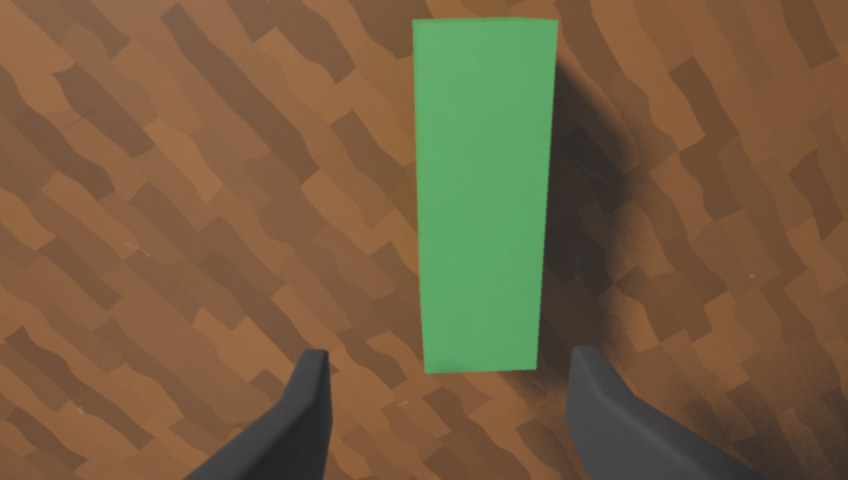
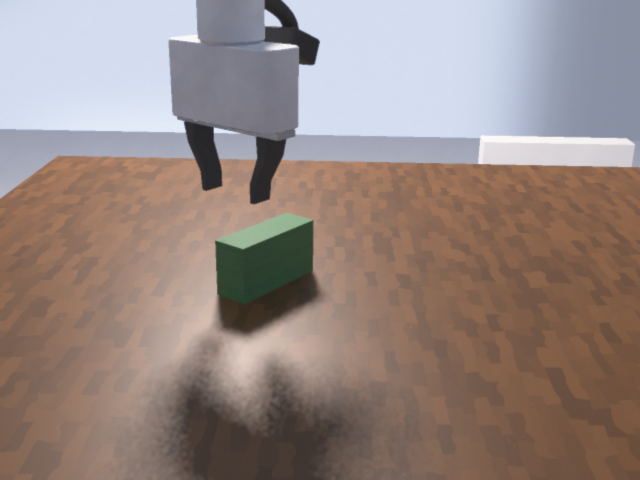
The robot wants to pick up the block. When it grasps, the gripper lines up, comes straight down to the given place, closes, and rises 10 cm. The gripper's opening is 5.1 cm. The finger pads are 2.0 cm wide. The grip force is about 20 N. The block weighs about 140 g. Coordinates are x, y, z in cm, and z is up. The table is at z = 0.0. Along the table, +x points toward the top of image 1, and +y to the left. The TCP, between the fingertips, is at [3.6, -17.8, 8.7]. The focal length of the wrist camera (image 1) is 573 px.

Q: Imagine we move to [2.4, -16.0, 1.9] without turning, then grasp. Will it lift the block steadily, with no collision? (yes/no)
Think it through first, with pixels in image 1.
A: Open fingertips: [302, 294] and [457, 292]
Their height above the table: 1.9 cm
Way in: a finger hits the block at [485, 370].
Answer: no
